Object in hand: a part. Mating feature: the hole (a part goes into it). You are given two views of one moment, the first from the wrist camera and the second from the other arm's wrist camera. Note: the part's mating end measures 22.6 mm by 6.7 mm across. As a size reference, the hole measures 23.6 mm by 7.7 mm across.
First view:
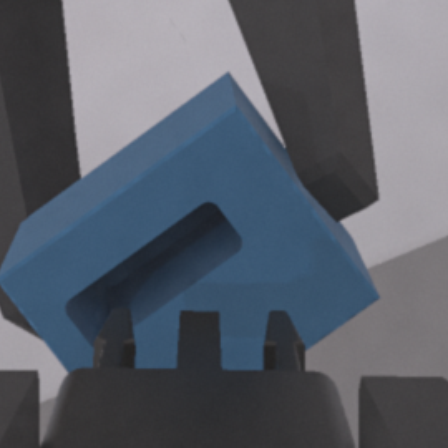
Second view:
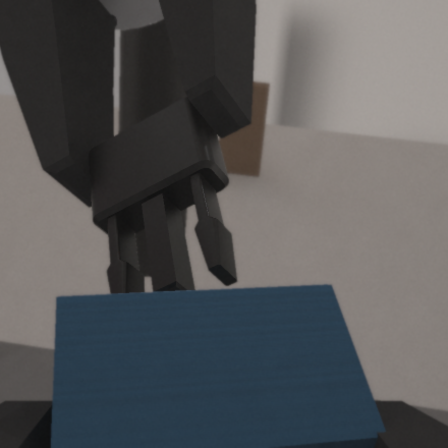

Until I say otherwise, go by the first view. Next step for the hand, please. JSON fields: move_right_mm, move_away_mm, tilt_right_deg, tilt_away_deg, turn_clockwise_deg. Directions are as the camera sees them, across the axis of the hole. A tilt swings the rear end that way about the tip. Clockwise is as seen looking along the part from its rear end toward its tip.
{"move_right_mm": -5.6, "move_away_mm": -2.8, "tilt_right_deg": 1, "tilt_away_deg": 4, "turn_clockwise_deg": -37}
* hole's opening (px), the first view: (153, 275)
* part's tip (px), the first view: (199, 338)
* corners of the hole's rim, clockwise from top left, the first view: (60, 306), (211, 197), (247, 245), (96, 353)
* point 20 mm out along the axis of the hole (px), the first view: (148, 348)
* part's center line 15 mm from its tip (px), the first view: (198, 393)
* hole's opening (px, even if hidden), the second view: (206, 335)
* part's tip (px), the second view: (175, 297)
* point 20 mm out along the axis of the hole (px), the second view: (188, 234)
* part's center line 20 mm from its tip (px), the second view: (161, 205)
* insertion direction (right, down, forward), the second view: [0.15, 0.64, -0.76]
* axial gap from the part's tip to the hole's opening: 11 mm
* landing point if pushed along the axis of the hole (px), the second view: (183, 358)
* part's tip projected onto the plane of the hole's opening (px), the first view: (197, 298)

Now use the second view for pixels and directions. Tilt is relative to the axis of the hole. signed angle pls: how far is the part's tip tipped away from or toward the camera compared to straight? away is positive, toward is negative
+4.5°

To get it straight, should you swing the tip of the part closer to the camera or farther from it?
closer
